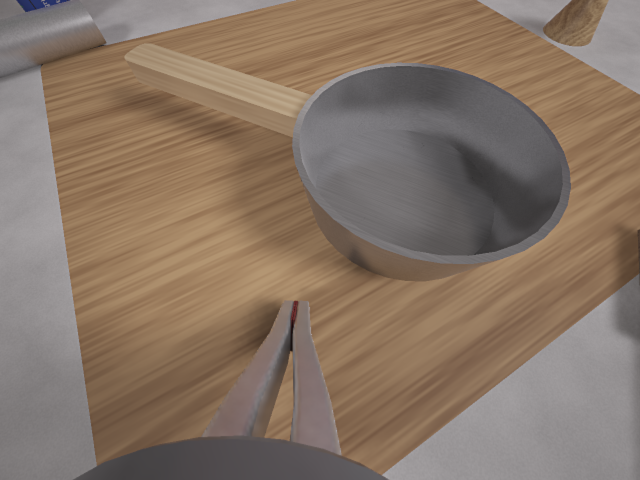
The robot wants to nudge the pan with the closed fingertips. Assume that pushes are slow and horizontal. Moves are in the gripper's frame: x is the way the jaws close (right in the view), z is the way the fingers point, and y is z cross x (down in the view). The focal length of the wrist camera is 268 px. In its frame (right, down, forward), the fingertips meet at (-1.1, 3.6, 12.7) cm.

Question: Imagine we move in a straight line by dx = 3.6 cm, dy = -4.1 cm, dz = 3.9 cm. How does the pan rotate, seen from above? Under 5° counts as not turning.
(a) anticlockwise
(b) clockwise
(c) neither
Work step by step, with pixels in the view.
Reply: The push goes from (295, 315) to (364, 218).
In the view, it goes mostly up.
The center of mass is at (392, 171). Projected to the push's height, it's at (389, 179).
The push's line passes through the center of mass.
Pushing up, through the center of mass, slides it with almost no turn.
Answer: c

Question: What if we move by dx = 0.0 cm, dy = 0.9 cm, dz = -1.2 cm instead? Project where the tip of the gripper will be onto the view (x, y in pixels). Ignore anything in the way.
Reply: (293, 348)

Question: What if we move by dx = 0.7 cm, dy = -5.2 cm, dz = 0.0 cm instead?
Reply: (312, 206)
